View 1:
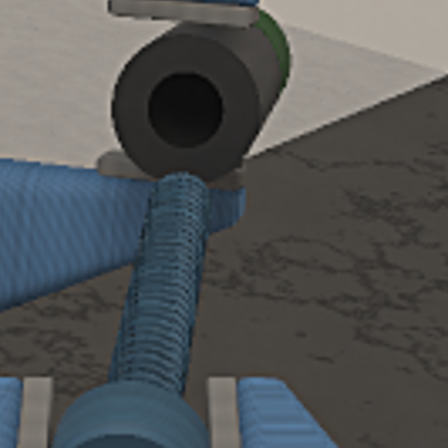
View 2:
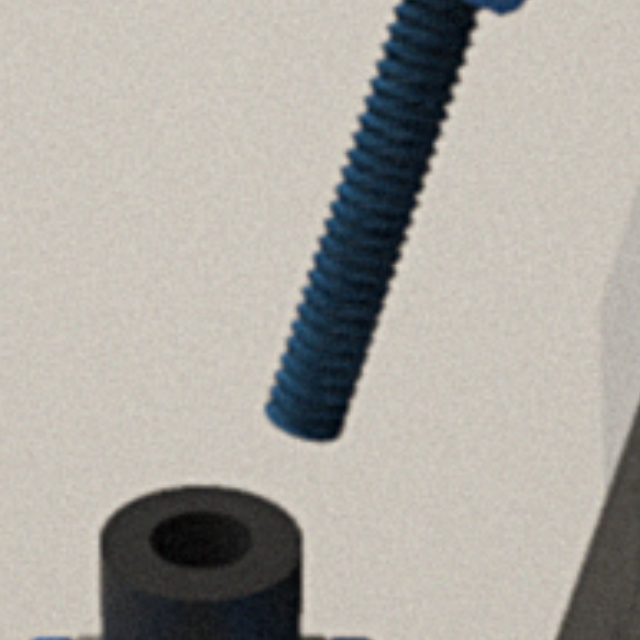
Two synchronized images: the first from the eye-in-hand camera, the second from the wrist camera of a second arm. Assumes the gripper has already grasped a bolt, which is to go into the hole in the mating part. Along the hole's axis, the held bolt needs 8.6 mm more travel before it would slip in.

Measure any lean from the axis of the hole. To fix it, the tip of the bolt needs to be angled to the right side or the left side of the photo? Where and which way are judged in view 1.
It needs to be angled to the right side.
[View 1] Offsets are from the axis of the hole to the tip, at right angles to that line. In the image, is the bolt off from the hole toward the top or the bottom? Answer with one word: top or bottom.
bottom
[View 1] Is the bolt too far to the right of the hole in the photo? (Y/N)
Y
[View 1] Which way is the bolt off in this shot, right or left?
It's off to the right.
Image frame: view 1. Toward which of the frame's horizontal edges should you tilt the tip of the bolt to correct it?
Toward the bottom edge
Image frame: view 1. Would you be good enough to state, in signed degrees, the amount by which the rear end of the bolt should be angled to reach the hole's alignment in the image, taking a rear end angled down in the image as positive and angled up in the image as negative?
-16°
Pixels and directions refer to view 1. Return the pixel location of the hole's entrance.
(185, 109)
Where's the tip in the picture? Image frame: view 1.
(181, 200)
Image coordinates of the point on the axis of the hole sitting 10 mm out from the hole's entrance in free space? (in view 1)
(172, 124)
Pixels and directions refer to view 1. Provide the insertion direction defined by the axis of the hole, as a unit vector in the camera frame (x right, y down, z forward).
[0.12, 0.06, 0.99]
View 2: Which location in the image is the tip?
(302, 423)
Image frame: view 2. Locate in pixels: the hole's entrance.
(201, 539)
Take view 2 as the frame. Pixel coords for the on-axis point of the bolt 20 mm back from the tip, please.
(388, 161)
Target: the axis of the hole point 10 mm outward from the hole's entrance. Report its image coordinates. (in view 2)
(201, 413)
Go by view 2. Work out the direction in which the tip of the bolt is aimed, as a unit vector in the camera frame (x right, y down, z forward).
[-0.28, 0.93, 0.24]
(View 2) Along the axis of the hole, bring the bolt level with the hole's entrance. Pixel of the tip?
(300, 530)
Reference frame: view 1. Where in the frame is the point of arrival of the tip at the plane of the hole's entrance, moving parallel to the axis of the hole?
(192, 184)
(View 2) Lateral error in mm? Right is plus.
7 mm
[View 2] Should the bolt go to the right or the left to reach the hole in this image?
The left
